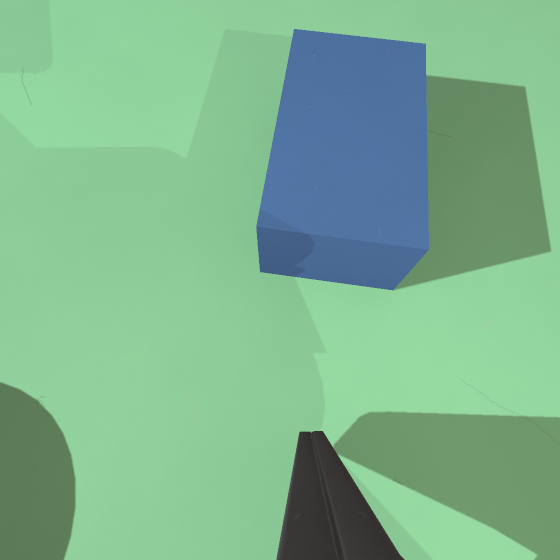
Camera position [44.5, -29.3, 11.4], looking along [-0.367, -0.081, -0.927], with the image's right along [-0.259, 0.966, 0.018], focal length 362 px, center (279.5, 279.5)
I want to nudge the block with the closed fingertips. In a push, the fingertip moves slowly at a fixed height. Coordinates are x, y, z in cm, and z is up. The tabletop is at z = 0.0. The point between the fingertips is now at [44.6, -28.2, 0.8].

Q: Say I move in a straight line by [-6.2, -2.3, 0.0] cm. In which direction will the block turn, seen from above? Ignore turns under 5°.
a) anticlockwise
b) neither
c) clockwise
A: c

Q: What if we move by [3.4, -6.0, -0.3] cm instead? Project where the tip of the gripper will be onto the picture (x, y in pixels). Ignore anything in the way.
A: [47, 518]

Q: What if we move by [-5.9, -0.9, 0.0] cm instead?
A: [323, 246]
